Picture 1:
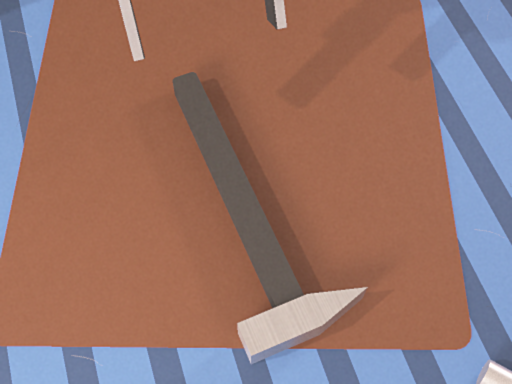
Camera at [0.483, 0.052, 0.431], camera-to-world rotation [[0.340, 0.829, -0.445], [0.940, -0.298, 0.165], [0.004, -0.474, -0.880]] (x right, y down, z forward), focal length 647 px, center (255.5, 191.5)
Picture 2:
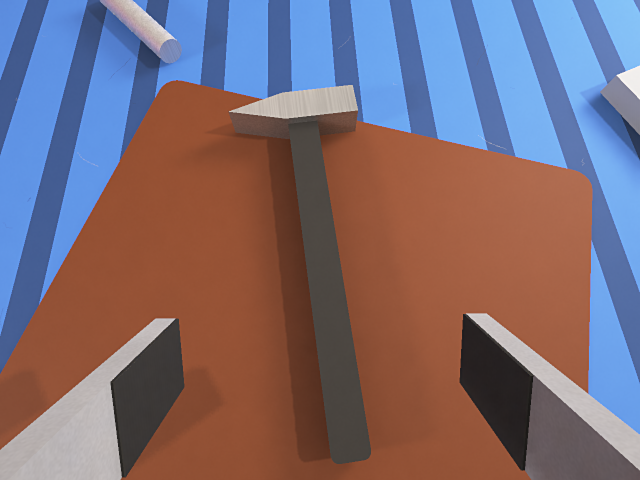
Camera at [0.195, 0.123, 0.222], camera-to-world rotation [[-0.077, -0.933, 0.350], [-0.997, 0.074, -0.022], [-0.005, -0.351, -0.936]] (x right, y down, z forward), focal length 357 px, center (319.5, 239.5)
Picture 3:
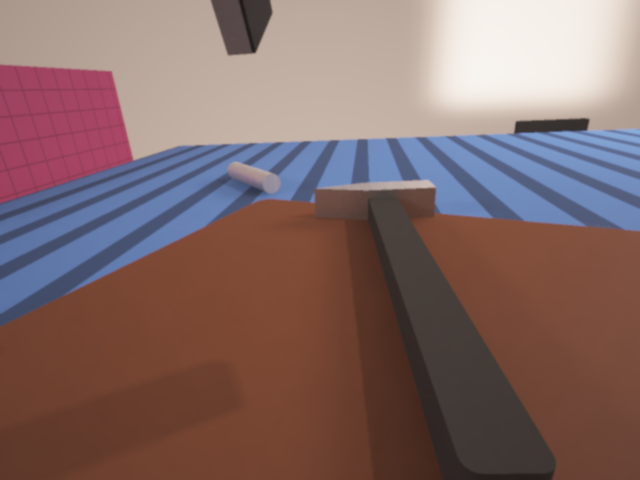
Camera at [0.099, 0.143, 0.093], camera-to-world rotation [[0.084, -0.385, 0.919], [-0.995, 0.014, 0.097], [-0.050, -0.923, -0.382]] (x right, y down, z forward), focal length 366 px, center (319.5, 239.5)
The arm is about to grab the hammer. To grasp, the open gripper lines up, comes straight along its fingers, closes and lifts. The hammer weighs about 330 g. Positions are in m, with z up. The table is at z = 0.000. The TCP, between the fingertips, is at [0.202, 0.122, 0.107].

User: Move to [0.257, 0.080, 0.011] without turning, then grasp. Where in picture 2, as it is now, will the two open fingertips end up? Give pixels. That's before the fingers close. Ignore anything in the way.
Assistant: [313, 262] and [452, 259]

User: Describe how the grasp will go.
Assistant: A finger hits the hammer on the way in.

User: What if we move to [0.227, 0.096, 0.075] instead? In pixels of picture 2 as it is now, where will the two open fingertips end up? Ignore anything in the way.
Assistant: [275, 288] and [480, 285]

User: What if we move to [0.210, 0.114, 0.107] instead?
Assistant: [208, 325] and [480, 320]
